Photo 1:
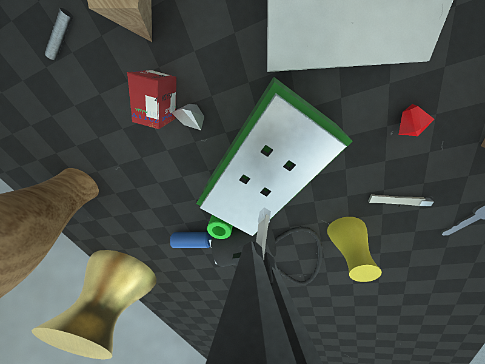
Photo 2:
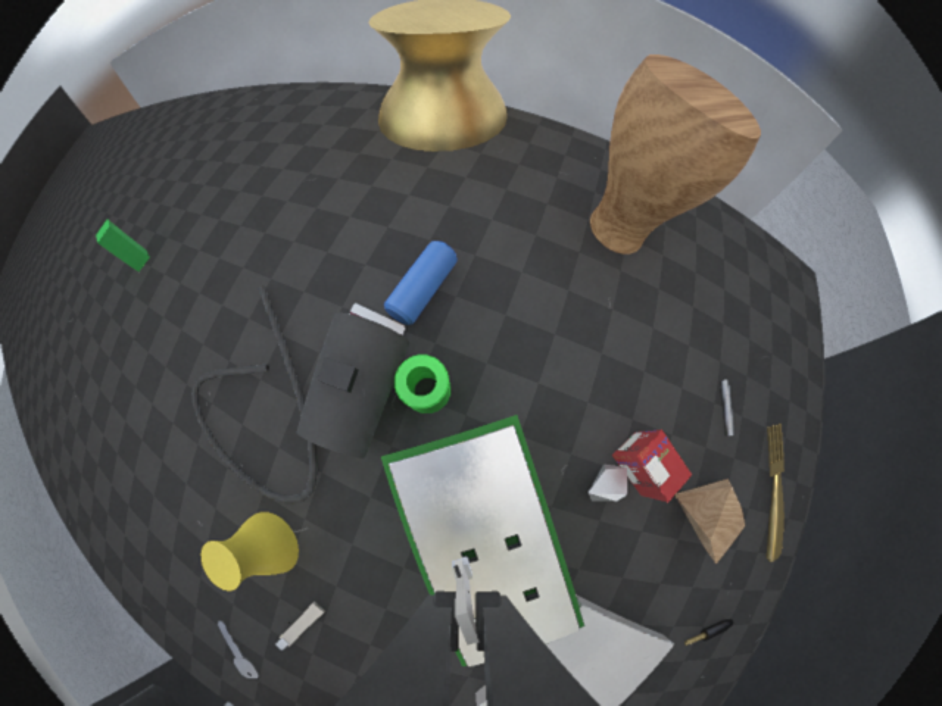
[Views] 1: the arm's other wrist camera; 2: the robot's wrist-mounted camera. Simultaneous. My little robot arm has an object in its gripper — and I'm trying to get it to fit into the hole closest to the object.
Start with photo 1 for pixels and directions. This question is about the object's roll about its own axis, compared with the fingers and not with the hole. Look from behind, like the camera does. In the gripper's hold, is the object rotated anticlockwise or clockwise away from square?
It's rotated anticlockwise by 17 degrees.
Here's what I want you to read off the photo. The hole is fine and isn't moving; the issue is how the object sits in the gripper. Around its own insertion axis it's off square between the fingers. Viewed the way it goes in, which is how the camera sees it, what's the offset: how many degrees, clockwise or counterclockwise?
17 degrees counterclockwise
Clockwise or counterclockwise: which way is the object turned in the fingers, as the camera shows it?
counterclockwise
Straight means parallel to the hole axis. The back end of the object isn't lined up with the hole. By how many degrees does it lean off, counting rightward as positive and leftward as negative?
-4°
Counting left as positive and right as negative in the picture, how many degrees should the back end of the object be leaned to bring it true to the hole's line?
-4°
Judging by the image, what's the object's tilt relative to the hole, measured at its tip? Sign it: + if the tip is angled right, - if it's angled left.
4°
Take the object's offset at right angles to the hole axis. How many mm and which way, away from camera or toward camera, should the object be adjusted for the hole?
4.1 mm toward the camera.
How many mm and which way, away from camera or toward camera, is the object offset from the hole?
4.1 mm away from the camera.
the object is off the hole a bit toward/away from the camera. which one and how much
away, 4.1 mm
